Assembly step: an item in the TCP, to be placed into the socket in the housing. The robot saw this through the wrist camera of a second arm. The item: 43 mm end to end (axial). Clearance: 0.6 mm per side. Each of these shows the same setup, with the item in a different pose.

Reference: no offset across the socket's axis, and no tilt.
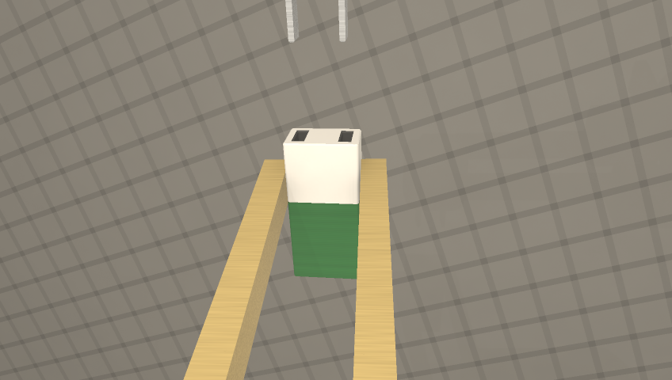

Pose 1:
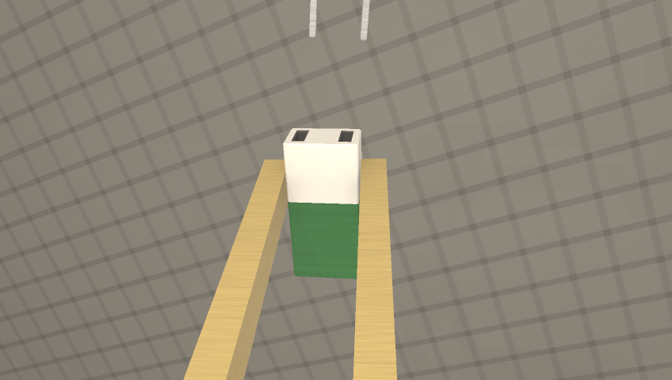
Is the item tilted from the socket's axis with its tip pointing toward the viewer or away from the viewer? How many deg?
Toward, 5°

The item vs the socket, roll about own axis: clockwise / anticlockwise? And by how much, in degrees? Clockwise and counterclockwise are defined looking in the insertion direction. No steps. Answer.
Anticlockwise, 6°
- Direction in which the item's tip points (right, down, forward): [-0.06, 0.92, 0.38]

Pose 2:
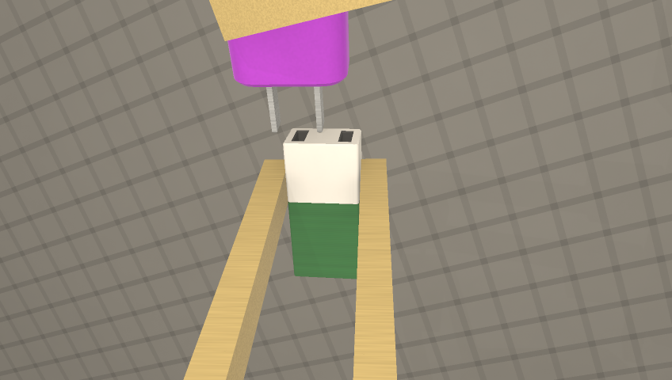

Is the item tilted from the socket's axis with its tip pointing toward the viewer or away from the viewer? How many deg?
Away, 9°

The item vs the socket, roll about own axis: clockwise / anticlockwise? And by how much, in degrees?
Anticlockwise, 2°
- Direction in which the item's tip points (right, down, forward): [0.04, 0.81, 0.59]

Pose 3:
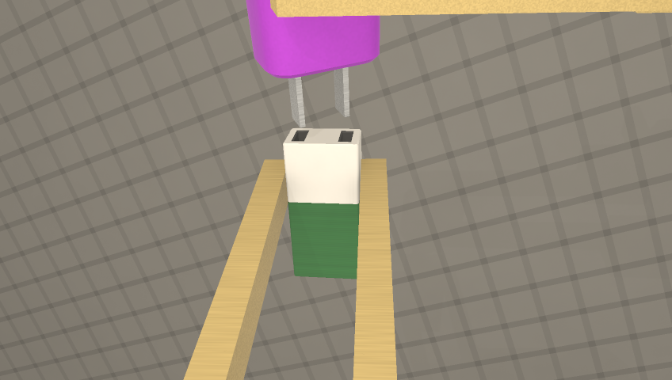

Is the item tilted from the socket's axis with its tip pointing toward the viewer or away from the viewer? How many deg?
Away, 8°

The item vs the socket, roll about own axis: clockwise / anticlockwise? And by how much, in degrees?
Anticlockwise, 29°
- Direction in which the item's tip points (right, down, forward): [0.04, 0.82, 0.58]

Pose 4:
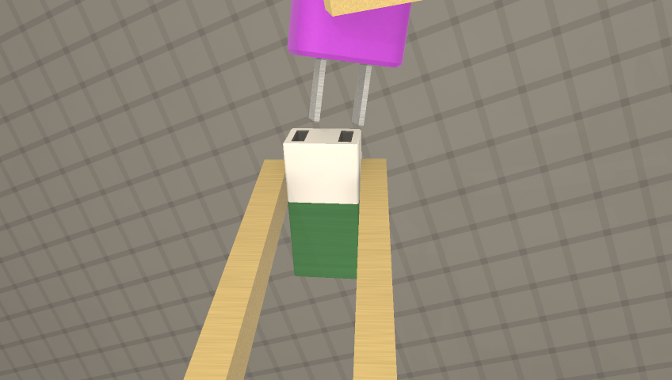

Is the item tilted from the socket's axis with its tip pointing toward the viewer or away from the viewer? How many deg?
Toward, 12°

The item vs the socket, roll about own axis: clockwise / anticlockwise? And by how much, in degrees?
Anticlockwise, 22°
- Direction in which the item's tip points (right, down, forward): [-0.12, 0.96, 0.25]

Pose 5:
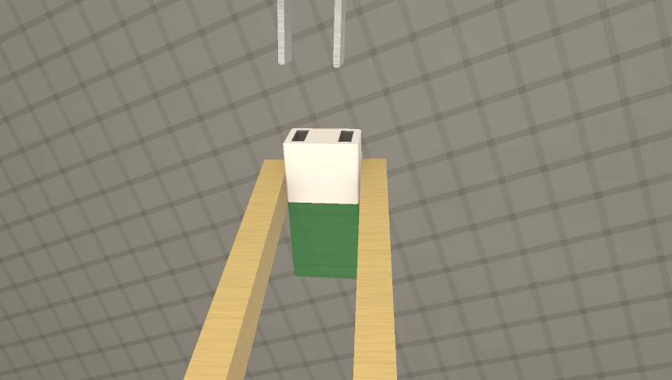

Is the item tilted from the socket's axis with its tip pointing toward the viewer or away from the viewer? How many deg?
Toward, 4°

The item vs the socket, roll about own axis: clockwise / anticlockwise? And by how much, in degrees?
Clockwise, 3°
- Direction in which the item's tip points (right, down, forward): [-0.03, 0.92, 0.40]

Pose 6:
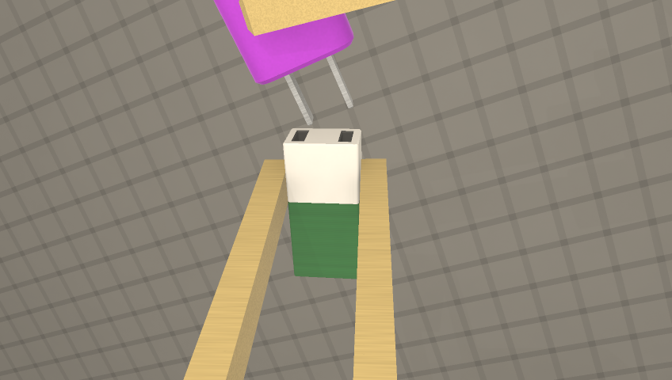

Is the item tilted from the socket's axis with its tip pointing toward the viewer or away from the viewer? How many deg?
Toward, 2°

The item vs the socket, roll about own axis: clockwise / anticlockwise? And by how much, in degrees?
Anticlockwise, 7°
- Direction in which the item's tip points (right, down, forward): [0.40, 0.83, 0.39]

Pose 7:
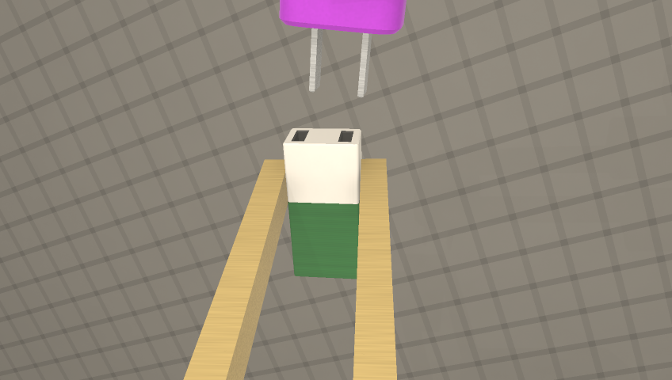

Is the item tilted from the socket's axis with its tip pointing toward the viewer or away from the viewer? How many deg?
Toward, 1°

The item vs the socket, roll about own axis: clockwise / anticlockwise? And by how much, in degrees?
Clockwise, 4°
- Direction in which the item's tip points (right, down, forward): [-0.07, 0.90, 0.43]
